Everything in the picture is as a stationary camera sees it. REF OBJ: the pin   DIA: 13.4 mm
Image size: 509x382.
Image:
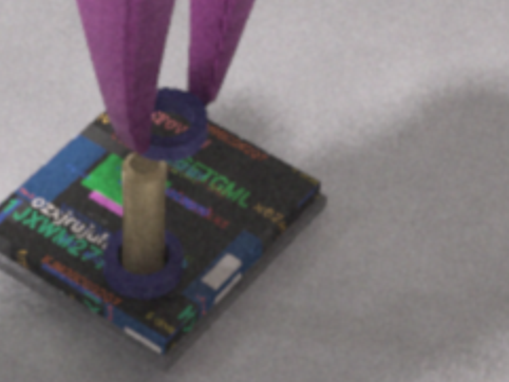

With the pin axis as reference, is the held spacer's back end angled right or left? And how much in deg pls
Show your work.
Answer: Bottom at (165, 131)
10 mm back along its center line: (166, 109)
If it were straight, that would be at (166, 109)
The difference has a component of 0.0 px right
At about 3.28 px/mm, that's 0.0 / 3.28 = 0.0 mm
Its back end leans asin(0.0 / 10) = 0° that way
Answer: 0°
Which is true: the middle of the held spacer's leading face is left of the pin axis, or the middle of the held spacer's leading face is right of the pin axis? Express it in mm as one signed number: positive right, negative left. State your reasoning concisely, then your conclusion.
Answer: Bottom at (165, 131), pin at (144, 163)
Gap along the axis ≈ 7.3 mm
Pushed straight on, it lands at (165, 148)
Its miss has a component of 21.2 px right
Scale that way ≈ 3.23 px/mm
Offset = 21.2 / 3.23 = 6.6 mm
Answer: 6.6
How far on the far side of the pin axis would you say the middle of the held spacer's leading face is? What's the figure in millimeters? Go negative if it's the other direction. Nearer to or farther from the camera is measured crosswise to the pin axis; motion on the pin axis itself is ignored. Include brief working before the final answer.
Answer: Bottom at (165, 131), pin at (144, 163)
Gap along the axis ≈ 7.3 mm
Pushed straight on, it lands at (165, 148)
Its miss has a component of 15.2 px away from the camera
Scale that way ≈ 2.36 px/mm
Offset = 15.2 / 2.36 = 6.4 mm
Answer: 6.4
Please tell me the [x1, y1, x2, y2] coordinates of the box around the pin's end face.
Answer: [129, 152, 159, 174]
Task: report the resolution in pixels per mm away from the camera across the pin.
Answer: 2.4
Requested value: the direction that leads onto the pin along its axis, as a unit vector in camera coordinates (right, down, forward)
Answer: [-0.04, 0.73, 0.68]
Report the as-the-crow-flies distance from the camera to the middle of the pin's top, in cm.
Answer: 67.3 cm
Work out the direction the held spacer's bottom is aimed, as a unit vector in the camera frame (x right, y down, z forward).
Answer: [-0.04, 0.73, 0.68]
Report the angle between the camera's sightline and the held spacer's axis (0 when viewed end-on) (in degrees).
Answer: 44°
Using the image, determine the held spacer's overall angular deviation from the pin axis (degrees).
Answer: 0°
